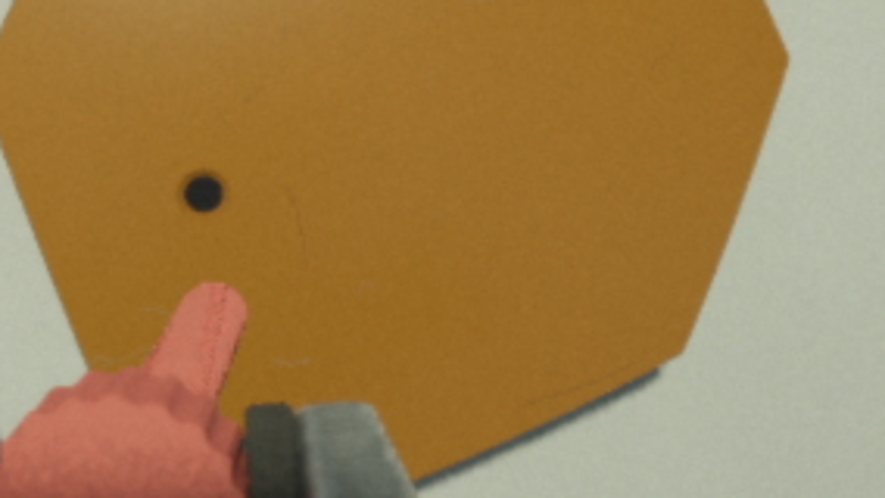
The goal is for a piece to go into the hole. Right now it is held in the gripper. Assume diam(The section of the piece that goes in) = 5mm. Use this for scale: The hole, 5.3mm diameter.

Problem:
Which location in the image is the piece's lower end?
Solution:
[213, 313]

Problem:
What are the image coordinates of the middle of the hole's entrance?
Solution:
[203, 195]

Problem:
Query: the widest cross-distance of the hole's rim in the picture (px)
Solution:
40 px

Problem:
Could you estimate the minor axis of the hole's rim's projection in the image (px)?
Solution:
38 px

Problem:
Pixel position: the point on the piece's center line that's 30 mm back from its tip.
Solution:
[136, 468]

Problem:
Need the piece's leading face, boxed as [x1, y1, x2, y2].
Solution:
[180, 282, 247, 344]

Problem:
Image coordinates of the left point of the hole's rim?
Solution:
[183, 195]

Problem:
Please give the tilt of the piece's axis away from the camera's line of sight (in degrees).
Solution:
17°

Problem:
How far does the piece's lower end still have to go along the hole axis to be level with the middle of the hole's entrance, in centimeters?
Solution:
Hard to tell from nearly end-on: probably 7.20 to 9.00 cm. A look from the side would settle it.

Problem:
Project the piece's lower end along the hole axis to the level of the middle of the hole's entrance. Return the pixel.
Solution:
[227, 217]

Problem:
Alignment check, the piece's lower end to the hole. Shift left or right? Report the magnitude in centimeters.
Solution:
Left, 0.31 cm

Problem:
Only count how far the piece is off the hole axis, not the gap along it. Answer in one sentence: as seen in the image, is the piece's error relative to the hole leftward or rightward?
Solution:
Its error is rightward.

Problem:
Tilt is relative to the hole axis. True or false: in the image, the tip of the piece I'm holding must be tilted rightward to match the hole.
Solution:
False

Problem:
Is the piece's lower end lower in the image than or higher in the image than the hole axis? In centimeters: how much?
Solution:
Lower, 0.31 cm

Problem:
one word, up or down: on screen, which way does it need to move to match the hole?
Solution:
up

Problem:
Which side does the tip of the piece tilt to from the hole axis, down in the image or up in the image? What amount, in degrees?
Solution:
Up, 6°

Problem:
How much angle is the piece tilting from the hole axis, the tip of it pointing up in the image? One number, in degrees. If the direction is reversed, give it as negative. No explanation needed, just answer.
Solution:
6
